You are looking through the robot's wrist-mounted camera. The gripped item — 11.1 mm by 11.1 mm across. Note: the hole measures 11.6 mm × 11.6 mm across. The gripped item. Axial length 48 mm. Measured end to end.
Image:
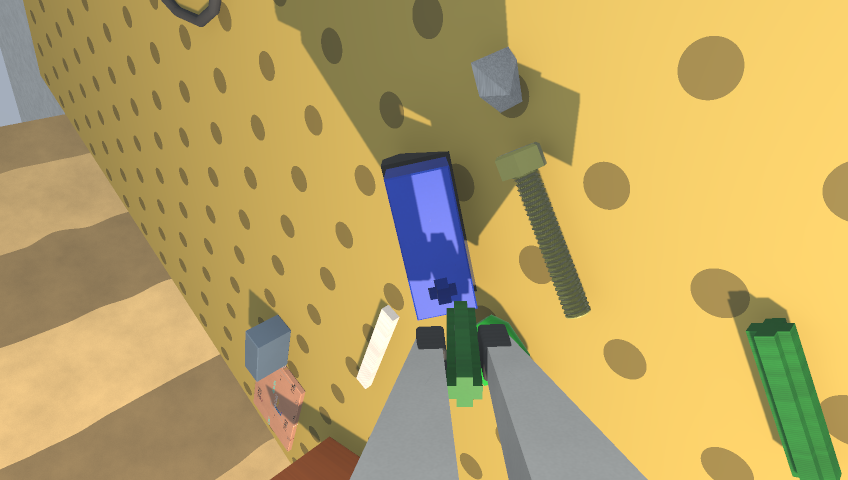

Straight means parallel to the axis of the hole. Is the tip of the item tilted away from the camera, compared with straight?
No
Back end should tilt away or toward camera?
toward
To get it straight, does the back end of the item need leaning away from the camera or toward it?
Toward the camera
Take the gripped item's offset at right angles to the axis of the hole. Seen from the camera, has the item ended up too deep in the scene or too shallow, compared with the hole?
Too deep
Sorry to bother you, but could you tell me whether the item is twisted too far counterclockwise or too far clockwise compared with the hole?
Clockwise
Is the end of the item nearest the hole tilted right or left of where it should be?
right
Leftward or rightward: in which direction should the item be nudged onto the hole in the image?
Leftward
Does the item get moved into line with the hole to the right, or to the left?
left
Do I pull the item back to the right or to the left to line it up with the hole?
left
